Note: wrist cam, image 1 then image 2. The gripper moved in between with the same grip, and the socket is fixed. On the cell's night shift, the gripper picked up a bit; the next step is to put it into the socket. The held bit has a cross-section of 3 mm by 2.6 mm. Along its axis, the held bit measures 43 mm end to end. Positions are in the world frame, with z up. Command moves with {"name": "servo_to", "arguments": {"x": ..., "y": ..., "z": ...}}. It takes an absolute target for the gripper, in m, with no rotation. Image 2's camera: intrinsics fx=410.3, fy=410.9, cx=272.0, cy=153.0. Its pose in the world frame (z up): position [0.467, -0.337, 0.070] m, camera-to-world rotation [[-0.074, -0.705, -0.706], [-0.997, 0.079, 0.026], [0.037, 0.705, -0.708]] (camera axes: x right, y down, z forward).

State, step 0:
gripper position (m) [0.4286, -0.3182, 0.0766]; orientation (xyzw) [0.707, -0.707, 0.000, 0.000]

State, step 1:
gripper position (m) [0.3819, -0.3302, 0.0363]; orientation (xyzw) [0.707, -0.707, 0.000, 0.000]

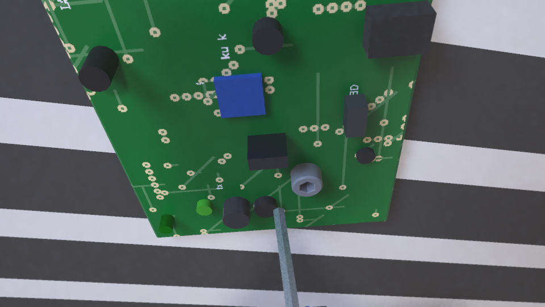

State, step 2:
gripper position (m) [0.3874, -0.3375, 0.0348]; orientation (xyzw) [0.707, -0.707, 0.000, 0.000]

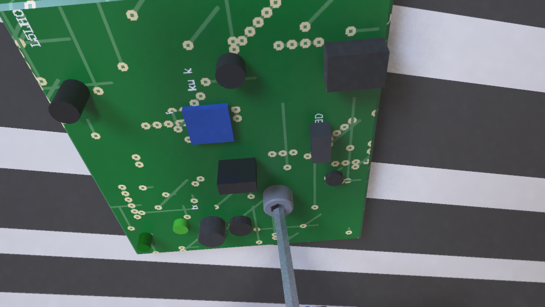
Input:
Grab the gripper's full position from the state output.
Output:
[0.3874, -0.3375, 0.0348]
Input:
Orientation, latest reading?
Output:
[0.707, -0.707, 0.000, 0.000]
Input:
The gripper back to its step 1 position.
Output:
{"name": "servo_to", "arguments": {"x": 0.3819, "y": -0.3302, "z": 0.0363}}
